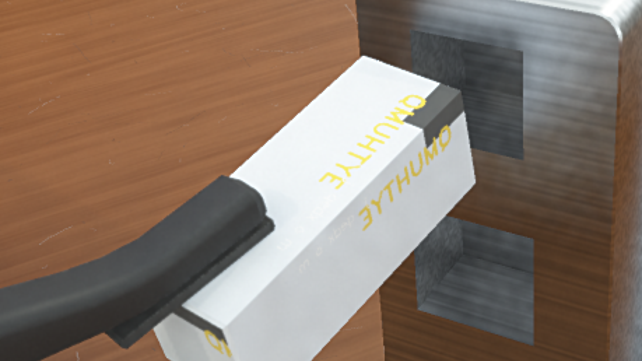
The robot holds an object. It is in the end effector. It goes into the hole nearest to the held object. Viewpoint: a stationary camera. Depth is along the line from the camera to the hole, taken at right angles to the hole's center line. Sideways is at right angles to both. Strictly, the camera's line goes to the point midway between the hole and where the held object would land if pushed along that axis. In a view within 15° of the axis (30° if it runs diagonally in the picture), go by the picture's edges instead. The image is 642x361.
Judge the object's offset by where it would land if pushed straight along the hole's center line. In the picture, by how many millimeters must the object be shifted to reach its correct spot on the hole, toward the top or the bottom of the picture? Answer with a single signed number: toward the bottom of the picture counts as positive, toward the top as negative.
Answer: +2.8 mm
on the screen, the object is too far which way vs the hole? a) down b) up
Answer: b
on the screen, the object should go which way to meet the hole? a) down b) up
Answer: a
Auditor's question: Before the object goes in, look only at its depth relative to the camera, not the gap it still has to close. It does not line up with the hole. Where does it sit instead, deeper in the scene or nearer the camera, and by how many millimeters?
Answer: Deeper in the scene, 3.4 mm
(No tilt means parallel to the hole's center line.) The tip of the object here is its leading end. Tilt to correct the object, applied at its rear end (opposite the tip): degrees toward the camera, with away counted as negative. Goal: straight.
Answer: 15.4°
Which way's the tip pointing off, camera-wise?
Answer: Toward the camera.
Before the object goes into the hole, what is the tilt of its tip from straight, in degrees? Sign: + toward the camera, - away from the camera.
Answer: +15.4°
